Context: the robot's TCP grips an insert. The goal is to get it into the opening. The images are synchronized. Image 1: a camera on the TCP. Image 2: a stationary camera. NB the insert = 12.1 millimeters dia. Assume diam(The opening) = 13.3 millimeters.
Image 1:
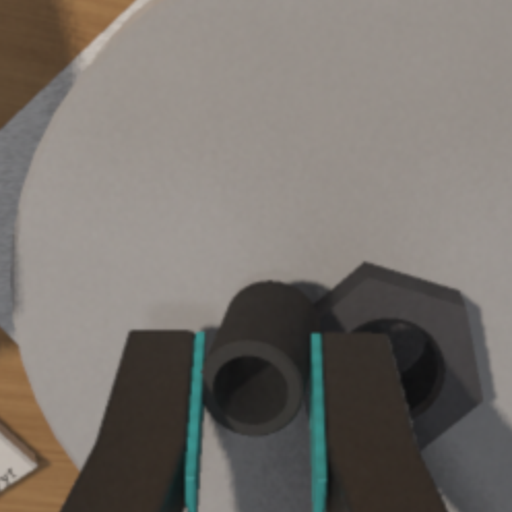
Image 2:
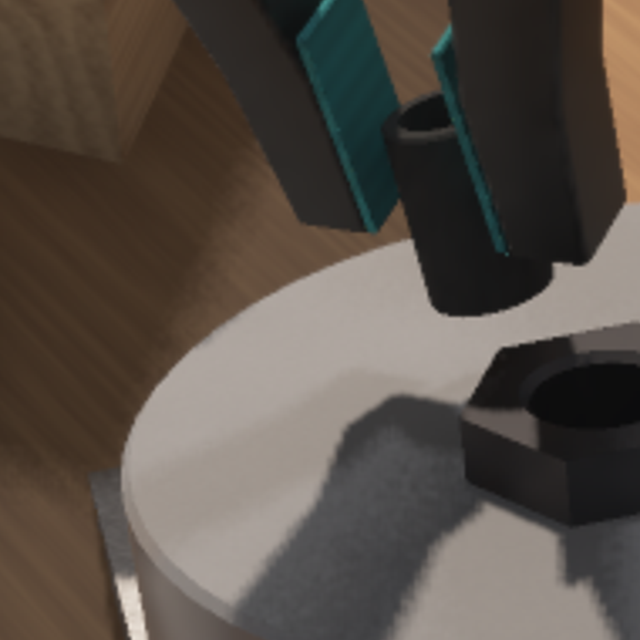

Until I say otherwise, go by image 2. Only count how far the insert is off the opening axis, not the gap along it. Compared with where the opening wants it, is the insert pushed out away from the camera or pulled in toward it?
Pushed out

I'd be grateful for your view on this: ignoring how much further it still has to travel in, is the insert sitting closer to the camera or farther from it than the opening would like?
farther

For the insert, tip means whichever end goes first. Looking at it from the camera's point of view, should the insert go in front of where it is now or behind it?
front

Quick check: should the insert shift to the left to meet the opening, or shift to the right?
It should shift to the right.

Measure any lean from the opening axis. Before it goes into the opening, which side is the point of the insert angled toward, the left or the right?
It's angled toward the right.

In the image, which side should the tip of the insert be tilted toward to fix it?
Left

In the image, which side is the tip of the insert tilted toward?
Right
